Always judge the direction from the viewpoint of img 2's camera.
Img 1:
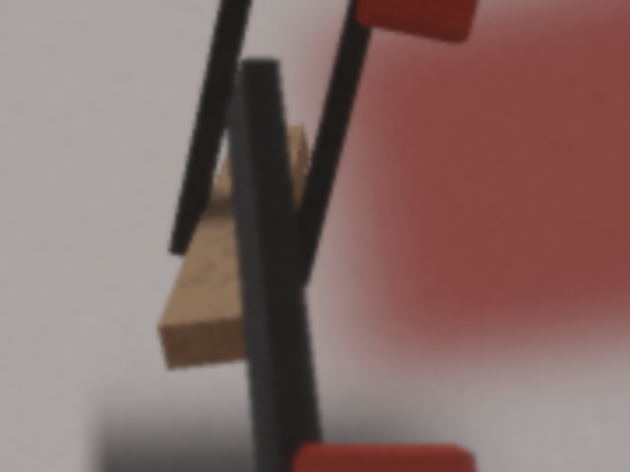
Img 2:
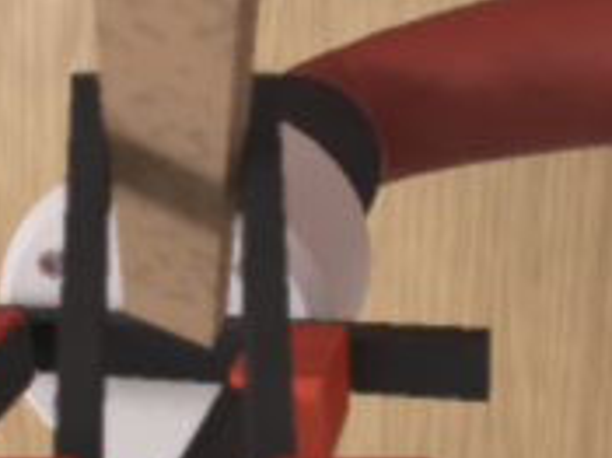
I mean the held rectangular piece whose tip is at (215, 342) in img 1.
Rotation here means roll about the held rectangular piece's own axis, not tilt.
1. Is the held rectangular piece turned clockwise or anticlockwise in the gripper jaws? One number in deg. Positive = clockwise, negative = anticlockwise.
24

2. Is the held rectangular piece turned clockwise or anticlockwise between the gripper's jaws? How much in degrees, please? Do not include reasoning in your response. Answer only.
Clockwise, 24 degrees
